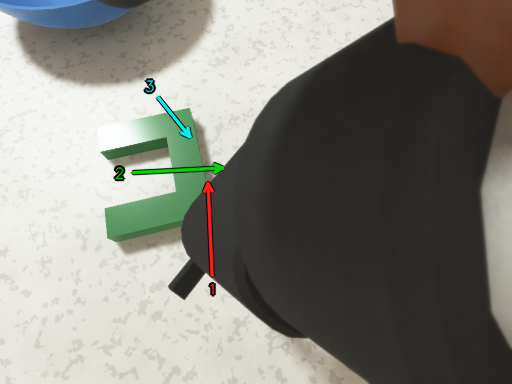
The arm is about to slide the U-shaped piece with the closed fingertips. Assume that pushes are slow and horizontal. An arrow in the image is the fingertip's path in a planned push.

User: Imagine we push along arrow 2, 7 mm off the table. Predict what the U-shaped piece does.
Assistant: It slides along with almost no turn.
